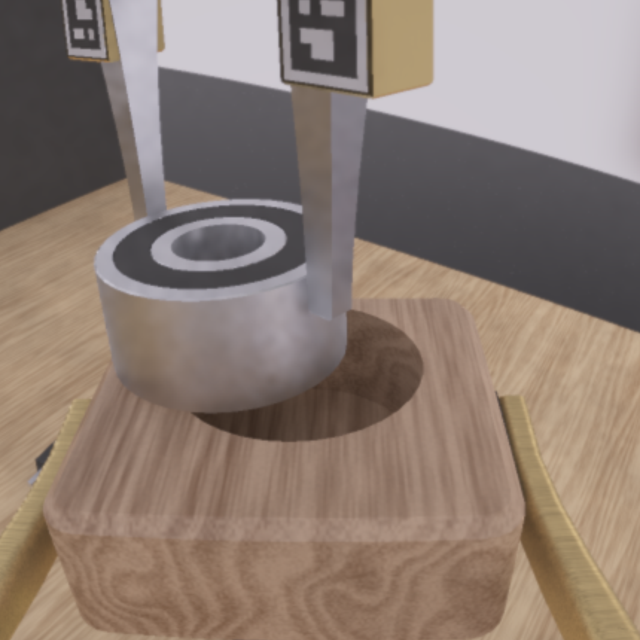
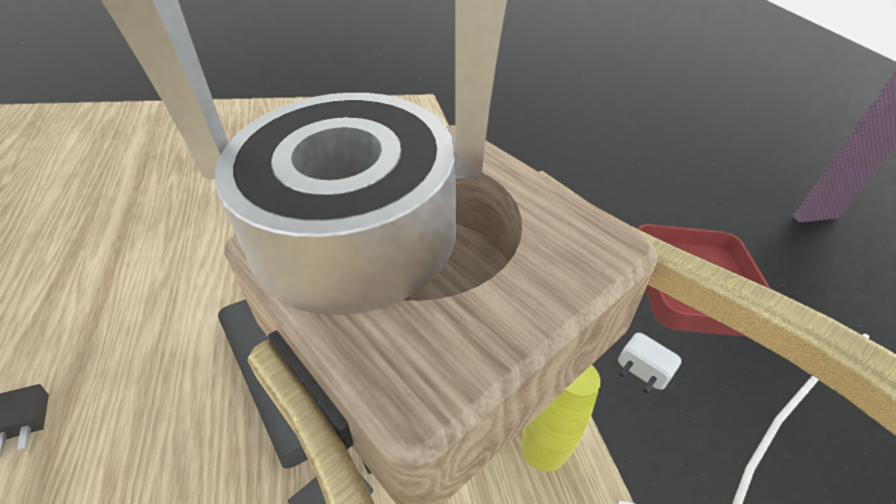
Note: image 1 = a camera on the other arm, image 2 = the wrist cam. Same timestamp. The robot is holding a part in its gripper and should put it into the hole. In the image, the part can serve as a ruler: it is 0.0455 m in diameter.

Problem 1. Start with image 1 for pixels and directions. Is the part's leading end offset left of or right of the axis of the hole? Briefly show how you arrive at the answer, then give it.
Leading end at (229, 344), hole at (297, 363)
Gap along the axis ≈ 0.4 mm
Pushed straight in, it lands at (229, 345)
Its miss has a component of 66.3 px left
Scale that way ≈ 5.29 px/mm
Offset = 66.3 / 5.29 = 12.5 mm
Final answer: Left

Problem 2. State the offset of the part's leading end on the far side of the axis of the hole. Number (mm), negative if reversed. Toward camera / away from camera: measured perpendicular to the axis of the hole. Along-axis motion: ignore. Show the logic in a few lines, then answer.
Image 1: leading end at (229, 344), hole at (297, 363)
Image 2: leading end at (354, 232), hole at (420, 220)
Let g be the gap along the axis, d the offset away from image 1's camera, and s the offset to the right in image 1
s ≈ -12.5 mm
In image 1 it looks 4.5 mm out along the axis: 0.84 g + 0.54 d + 0.03 s = 4.5
In image 2 it looks -14.9 mm across the axis (right is positive): -0.71 d + 0.71 s = -14.9
Solving: g = 0.3 mm, d = 8.5 mm
Final answer: +8.5
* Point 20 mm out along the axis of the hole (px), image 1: (292, 265)
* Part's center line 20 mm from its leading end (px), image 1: (218, 249)
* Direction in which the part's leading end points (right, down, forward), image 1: [0.04, 0.86, 0.50]
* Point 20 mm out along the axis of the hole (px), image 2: (415, 147)
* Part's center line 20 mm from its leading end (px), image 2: (338, 158)
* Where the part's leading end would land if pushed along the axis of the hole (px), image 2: (354, 233)
